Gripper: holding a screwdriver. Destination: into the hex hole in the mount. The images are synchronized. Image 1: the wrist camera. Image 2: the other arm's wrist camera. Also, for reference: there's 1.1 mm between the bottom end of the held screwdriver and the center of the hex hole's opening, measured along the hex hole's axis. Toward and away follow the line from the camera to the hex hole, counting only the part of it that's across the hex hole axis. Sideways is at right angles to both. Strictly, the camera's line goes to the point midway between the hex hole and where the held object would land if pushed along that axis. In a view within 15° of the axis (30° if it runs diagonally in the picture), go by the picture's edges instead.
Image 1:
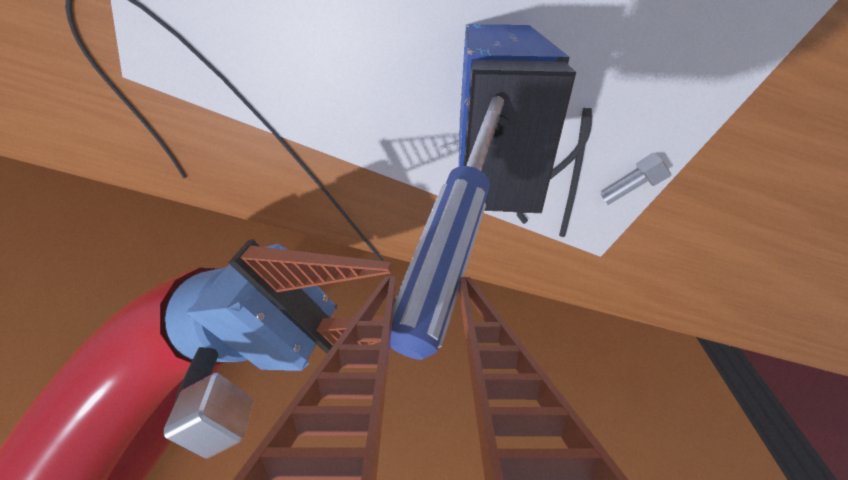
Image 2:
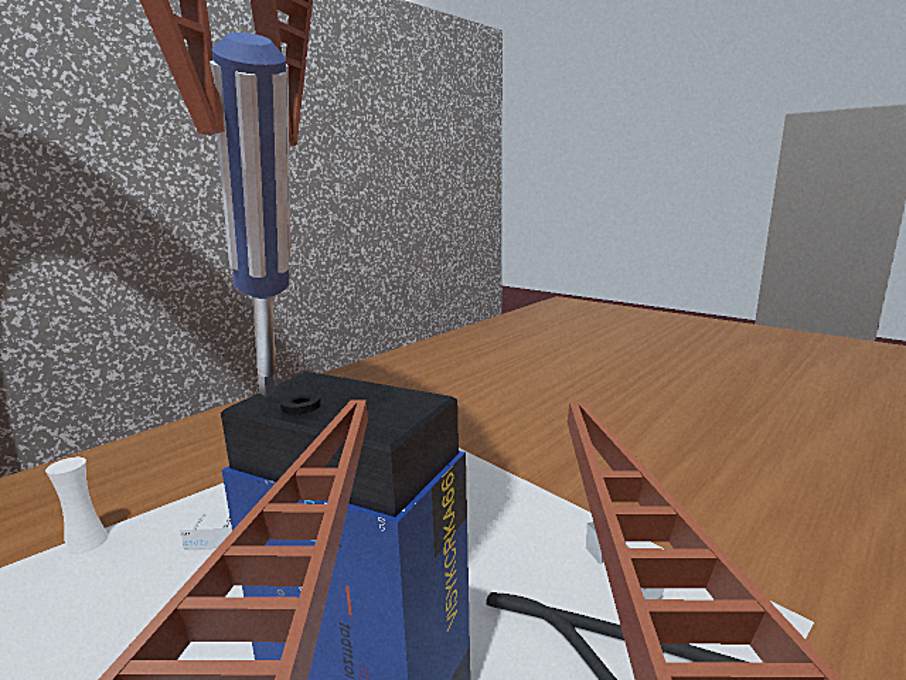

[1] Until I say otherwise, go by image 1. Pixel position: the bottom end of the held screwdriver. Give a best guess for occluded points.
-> (497, 101)

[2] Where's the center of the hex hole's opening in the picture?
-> (496, 131)

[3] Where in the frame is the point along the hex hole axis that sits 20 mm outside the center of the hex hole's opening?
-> (500, 149)

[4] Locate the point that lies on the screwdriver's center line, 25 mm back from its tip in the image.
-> (483, 141)

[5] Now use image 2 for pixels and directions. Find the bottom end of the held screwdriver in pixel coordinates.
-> (267, 391)

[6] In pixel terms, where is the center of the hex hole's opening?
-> (300, 399)

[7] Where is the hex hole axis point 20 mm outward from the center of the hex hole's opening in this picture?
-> (293, 342)

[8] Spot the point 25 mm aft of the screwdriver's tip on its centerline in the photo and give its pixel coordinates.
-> (264, 336)

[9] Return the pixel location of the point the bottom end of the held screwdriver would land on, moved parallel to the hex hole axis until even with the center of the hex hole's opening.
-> (268, 394)

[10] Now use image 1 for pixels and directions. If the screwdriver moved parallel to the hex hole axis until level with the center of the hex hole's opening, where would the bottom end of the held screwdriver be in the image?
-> (497, 100)

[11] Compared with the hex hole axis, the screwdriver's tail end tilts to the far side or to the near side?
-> far side

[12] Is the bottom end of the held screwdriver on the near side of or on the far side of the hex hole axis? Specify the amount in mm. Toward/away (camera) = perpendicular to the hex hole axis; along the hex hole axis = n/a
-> 13 mm to the near side

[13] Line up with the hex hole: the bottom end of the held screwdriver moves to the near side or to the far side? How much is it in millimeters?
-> 13 mm to the far side

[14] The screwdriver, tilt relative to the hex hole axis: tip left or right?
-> right

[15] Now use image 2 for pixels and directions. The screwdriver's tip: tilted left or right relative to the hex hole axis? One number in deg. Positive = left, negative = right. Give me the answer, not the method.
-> 4

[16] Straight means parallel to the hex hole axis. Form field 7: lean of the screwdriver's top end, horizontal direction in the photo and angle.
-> Right, 4°

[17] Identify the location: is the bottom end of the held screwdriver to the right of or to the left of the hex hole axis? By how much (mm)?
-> 10 mm left
